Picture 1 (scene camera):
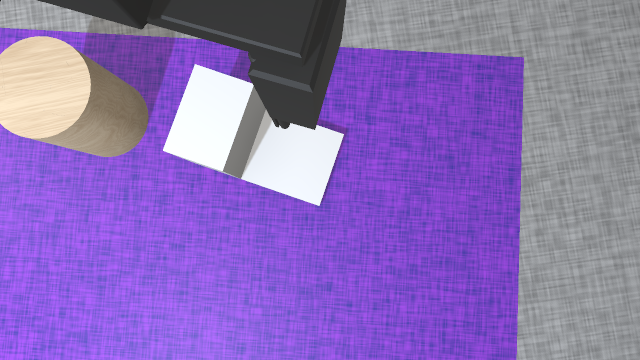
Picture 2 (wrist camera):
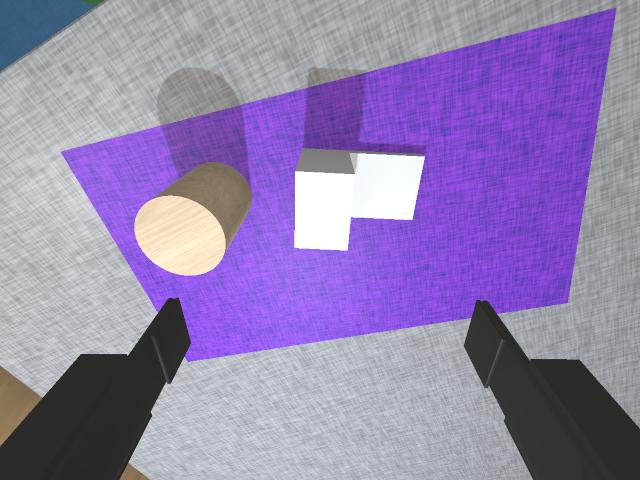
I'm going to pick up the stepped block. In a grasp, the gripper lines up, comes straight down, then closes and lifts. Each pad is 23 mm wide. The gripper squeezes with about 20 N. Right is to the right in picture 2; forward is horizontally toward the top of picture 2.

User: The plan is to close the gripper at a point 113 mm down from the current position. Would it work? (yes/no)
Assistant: yes
